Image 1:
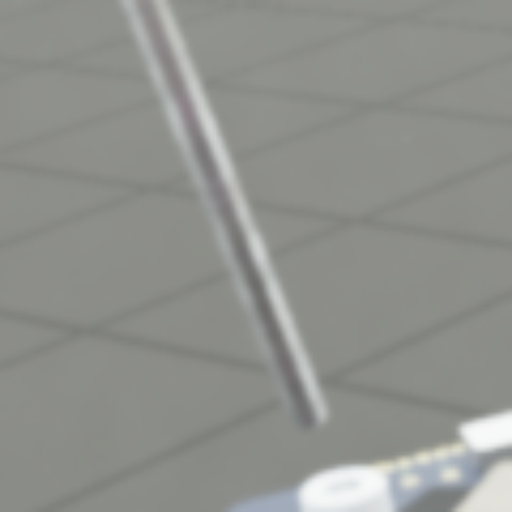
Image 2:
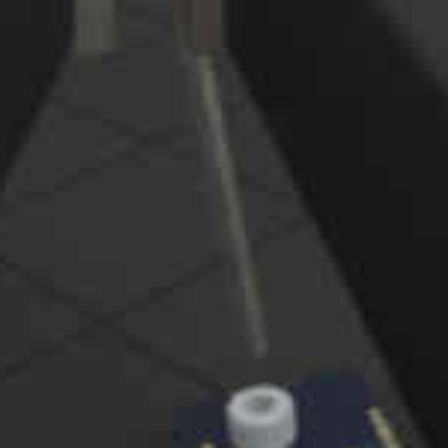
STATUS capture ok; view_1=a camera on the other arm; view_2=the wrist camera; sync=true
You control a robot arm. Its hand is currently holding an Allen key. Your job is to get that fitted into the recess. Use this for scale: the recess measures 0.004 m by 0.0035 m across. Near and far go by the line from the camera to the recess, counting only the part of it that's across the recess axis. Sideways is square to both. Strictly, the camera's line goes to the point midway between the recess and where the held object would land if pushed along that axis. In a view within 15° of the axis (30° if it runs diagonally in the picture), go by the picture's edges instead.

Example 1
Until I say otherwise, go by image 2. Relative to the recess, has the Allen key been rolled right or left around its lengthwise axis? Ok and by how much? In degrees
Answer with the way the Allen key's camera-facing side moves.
Hard to tell from this view: somewhere between 13° left and 15° right. A closer look or another angle would help.

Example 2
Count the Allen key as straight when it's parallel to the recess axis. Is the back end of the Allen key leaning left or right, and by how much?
Left, 3°

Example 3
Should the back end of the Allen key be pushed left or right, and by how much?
Right, 3°

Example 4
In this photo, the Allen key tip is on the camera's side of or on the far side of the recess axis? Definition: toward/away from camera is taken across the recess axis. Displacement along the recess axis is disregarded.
far side

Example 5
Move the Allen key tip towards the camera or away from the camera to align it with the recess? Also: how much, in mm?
towards, 1.4 mm

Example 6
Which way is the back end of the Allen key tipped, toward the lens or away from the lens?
Away from the lens

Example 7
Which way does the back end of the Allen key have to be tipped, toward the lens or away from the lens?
Toward the lens

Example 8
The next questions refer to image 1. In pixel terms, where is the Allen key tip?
[310, 421]

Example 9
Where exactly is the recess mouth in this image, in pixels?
[341, 485]

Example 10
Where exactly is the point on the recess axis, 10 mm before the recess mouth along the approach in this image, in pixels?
[317, 382]

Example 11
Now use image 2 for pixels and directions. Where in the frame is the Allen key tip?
[255, 353]

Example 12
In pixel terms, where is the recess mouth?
[259, 404]

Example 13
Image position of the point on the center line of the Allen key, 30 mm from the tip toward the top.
[207, 111]

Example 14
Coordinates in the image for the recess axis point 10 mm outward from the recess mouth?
[250, 334]

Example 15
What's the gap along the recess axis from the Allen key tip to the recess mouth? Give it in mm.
6.4 mm

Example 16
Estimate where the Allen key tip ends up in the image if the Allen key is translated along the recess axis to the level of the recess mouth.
[261, 396]

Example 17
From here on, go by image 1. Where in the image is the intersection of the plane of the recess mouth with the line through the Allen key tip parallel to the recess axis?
[326, 487]

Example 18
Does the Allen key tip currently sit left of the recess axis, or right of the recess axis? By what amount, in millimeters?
left, 1.4 mm

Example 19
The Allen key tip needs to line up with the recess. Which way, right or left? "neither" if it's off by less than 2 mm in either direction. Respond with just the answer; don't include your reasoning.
neither
